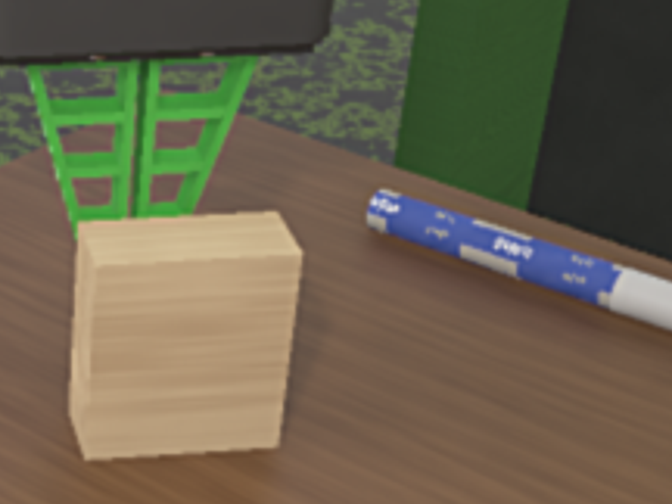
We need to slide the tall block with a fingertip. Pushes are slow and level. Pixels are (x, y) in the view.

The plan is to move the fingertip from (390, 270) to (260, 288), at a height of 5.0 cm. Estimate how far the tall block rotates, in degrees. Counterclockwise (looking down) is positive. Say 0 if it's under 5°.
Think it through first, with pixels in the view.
In the view, it goes mostly left.
The center of mass is at (180, 336). Projected to the push's height, it's at (183, 298).
The push's line passes through the center of mass.
Pushing left, through the center of mass, slides it with almost no turn.
Answer: 0
